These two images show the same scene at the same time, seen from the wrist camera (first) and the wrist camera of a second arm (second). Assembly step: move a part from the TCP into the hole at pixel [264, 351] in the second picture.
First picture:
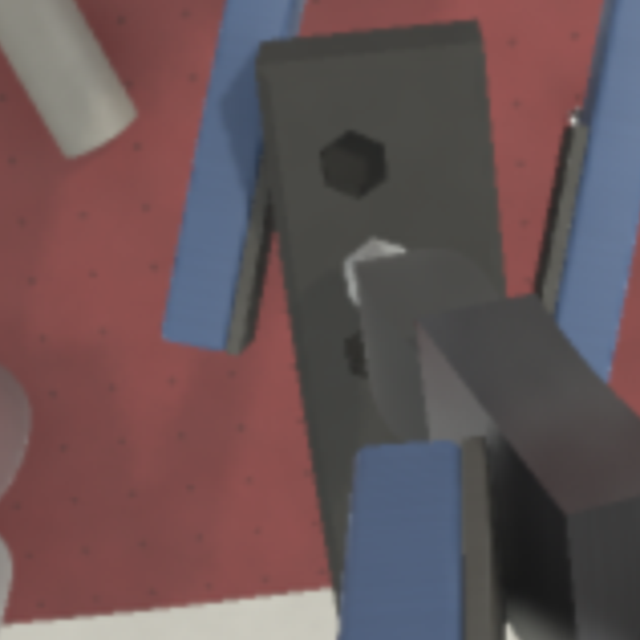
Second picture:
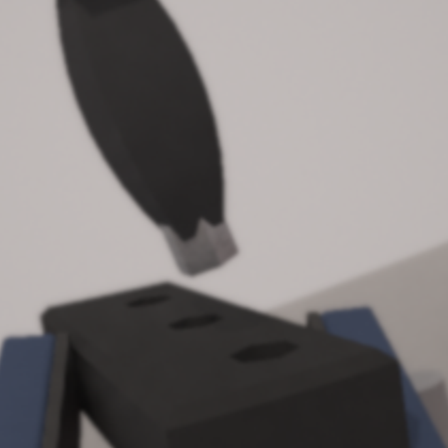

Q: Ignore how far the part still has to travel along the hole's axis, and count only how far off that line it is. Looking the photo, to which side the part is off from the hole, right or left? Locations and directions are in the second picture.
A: Left
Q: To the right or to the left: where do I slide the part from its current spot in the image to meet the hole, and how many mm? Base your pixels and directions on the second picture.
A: To the right, 6 mm
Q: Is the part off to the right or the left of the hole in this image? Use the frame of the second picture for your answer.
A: The left
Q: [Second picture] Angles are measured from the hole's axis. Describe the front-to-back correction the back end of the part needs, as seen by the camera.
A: Leaning away from the camera
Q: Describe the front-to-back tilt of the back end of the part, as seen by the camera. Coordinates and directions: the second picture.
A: Leaning toward the camera
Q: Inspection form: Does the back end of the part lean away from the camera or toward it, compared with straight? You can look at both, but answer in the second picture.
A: The back end leans 6° toward the camera.
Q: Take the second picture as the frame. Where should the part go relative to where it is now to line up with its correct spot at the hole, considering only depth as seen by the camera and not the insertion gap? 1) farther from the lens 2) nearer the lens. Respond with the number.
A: 2
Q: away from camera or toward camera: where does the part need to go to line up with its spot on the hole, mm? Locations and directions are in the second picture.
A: toward camera, 10 mm
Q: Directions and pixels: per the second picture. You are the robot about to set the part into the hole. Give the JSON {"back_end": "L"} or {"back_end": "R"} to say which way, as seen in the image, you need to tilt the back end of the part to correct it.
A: {"back_end": "R"}
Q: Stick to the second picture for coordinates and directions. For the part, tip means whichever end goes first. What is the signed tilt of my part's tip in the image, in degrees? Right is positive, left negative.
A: 13°
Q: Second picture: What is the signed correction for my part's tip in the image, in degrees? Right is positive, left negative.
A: -13°
